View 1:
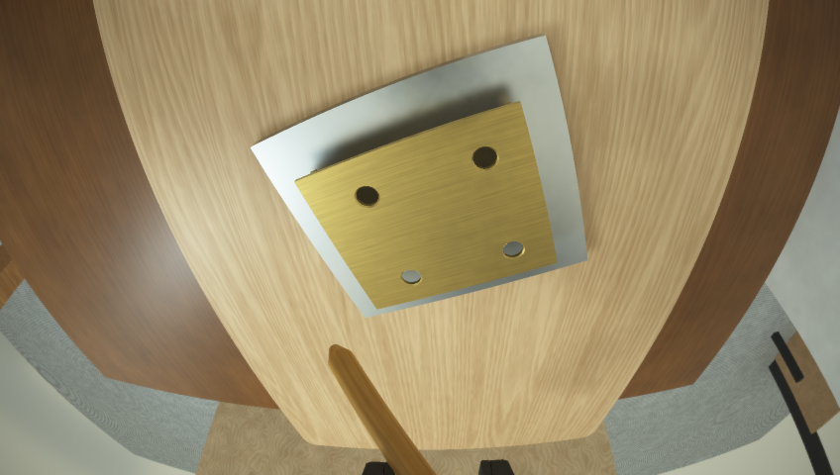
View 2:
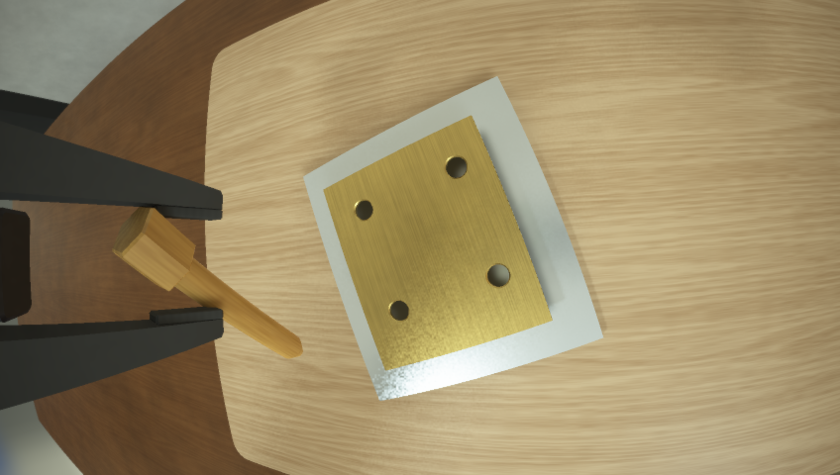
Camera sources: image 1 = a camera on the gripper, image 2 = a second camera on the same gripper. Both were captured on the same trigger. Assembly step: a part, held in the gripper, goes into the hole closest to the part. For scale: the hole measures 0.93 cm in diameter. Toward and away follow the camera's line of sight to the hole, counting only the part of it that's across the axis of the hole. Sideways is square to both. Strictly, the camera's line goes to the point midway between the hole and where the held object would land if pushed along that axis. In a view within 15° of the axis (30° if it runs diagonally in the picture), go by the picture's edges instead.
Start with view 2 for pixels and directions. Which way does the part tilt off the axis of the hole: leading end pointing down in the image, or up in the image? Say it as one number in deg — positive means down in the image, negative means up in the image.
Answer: 31

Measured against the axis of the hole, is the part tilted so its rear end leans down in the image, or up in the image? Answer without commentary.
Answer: Up

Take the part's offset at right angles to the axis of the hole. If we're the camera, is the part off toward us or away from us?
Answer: toward us

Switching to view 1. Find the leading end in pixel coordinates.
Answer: [333, 347]

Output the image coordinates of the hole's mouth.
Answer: [367, 197]

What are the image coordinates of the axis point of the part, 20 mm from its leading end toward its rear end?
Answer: [369, 406]

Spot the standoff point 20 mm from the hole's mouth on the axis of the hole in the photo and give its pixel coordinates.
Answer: [359, 226]

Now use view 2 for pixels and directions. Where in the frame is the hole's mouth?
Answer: [398, 310]

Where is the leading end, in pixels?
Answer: [298, 351]

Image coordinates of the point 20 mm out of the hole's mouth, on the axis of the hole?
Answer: [379, 319]

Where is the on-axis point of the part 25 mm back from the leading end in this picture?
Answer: [243, 315]

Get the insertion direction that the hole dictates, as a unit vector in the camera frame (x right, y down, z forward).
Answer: [0.35, 0.00, 0.94]

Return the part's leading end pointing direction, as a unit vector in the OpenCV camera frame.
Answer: [0.29, 0.56, 0.77]

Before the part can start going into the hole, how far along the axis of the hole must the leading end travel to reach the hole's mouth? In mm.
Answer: 72.8 mm

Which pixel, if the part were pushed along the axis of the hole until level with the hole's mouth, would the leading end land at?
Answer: [399, 309]

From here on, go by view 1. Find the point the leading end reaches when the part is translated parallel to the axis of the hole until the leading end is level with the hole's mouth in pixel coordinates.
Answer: [368, 198]
